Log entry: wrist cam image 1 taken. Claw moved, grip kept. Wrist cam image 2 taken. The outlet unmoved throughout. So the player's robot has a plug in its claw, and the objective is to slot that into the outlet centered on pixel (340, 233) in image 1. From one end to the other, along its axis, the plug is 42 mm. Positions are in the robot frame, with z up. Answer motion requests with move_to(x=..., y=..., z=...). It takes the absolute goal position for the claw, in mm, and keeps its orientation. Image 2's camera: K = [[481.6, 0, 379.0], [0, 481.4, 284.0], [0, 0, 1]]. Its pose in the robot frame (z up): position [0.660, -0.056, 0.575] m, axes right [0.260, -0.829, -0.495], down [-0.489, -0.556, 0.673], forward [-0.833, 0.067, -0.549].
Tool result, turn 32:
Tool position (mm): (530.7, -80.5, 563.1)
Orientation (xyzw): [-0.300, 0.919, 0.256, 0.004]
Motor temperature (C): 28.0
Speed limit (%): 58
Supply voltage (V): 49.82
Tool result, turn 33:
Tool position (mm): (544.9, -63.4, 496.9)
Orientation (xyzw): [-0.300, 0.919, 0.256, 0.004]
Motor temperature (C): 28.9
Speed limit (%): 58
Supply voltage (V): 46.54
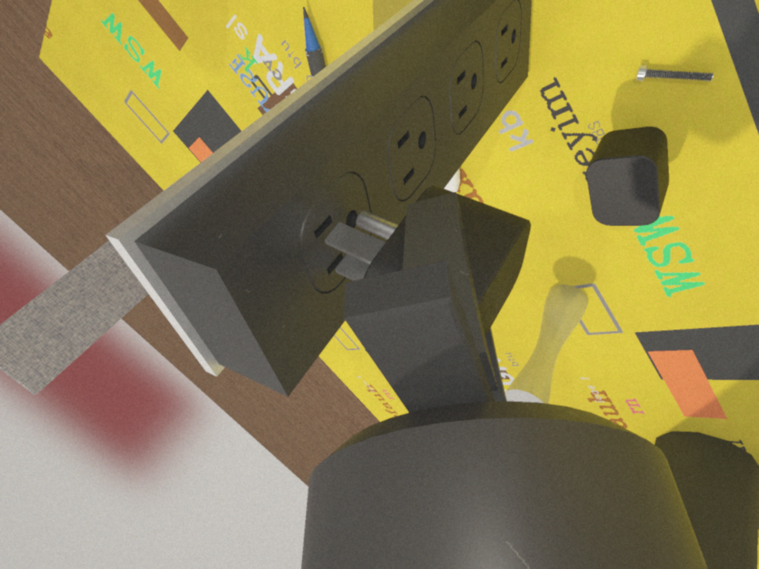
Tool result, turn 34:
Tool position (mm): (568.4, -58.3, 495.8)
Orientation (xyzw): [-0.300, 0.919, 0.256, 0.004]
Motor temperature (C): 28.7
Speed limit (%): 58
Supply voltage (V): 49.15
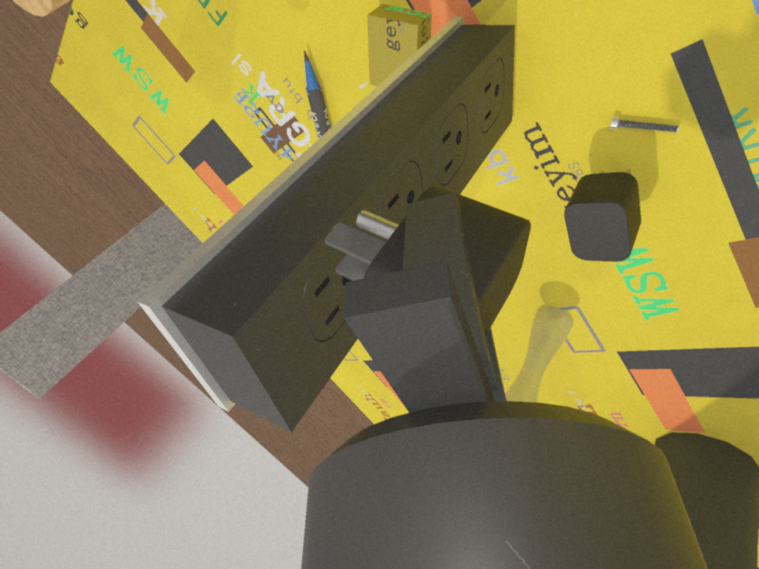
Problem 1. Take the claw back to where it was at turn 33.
move_to(x=544.9, y=-63.4, z=496.9)
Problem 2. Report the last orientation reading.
[-0.300, 0.919, 0.256, 0.004]
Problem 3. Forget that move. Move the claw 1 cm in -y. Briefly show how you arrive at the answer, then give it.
Now at (568.4, -58.3, 495.8)
Move by (0.0, -10.0, 0.0)
x: 568.4 + 0.0 = 568.4
y: -58.3 - 10.0 = -68.3
z: 495.8 + 0.0 = 495.8
So: move_to(x=568.4, y=-68.3, z=495.8)
